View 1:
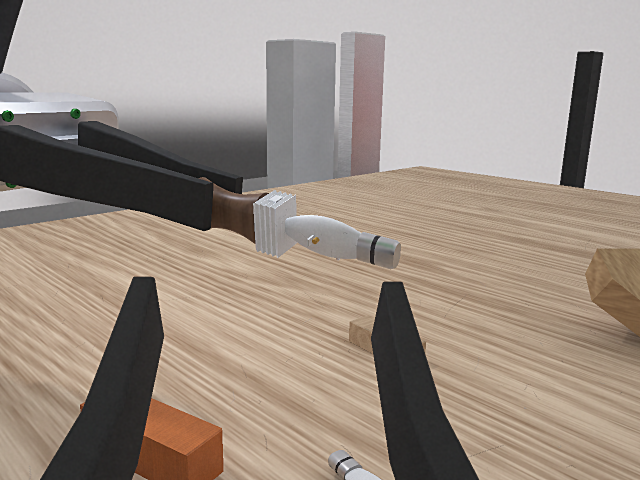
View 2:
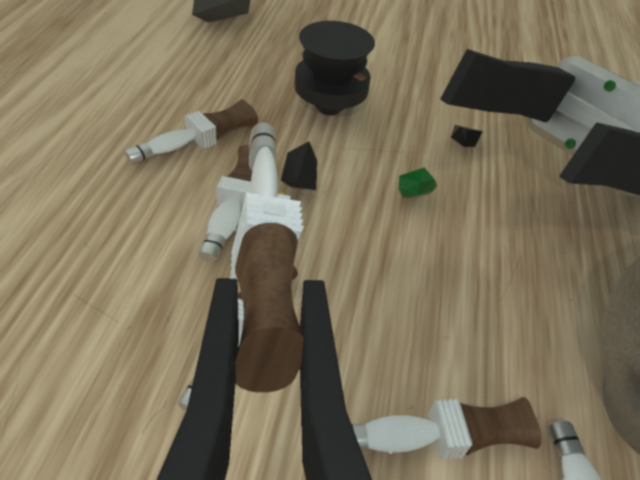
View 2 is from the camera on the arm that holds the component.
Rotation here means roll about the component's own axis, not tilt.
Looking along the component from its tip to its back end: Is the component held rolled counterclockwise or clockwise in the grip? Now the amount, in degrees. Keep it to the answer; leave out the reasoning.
counterclockwise, 12°
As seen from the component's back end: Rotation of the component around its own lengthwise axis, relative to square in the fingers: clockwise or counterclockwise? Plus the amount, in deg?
clockwise, 12°
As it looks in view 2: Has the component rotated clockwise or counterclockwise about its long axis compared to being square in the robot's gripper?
clockwise
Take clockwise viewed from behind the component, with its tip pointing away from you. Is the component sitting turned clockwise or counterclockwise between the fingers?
clockwise
